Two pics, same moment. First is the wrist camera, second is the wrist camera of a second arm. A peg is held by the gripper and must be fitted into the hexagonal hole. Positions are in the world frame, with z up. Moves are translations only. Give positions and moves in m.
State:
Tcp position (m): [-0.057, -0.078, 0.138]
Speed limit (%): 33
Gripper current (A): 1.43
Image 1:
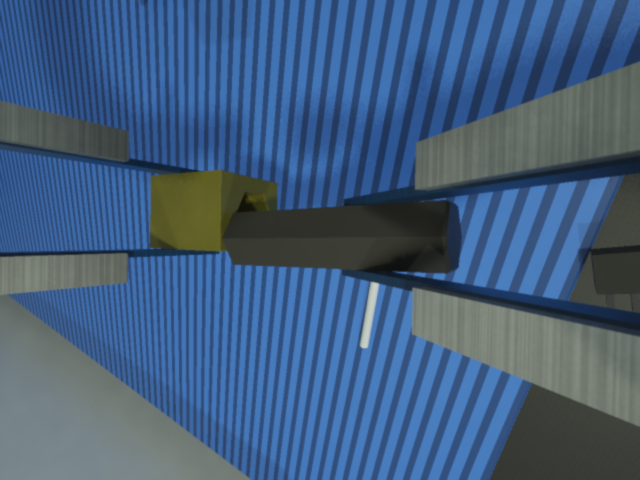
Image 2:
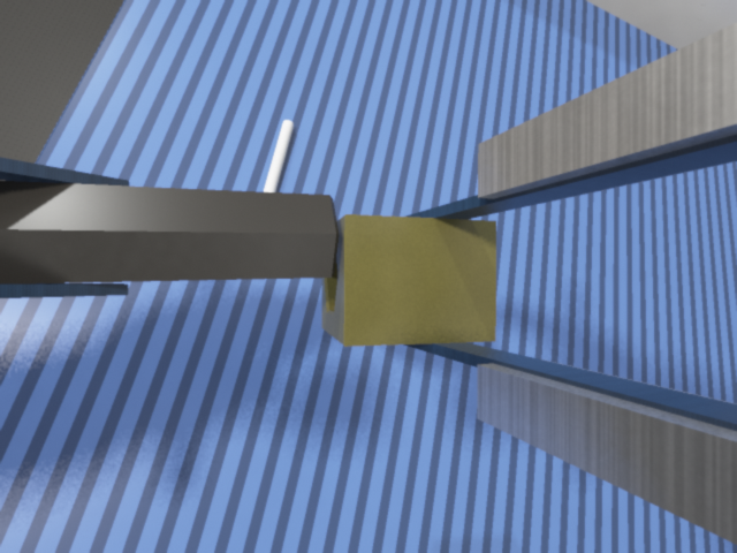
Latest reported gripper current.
1.43 A

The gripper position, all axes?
[-0.057, -0.078, 0.138]
